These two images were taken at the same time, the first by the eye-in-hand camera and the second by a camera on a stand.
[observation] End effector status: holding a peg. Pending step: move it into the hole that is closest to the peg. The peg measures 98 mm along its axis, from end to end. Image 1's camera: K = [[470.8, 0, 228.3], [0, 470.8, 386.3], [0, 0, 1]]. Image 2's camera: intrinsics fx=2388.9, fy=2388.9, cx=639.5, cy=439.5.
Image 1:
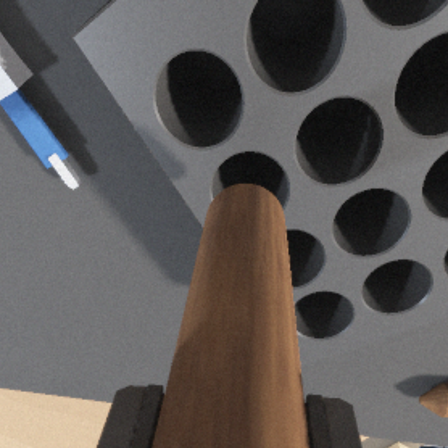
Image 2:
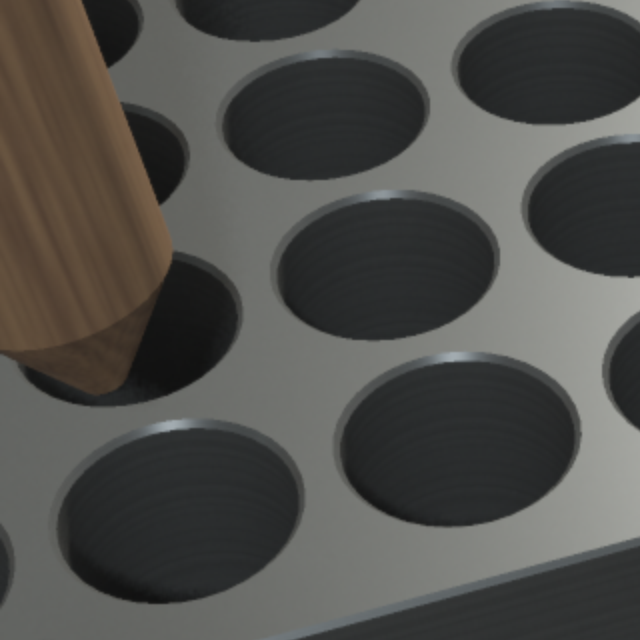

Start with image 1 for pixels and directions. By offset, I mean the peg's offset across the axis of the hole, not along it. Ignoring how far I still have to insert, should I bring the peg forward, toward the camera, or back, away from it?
I should bring it back.

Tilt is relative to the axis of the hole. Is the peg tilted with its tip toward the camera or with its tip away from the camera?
It's tilted 9° with its tip away from the camera.

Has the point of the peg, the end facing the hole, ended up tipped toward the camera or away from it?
Away from it
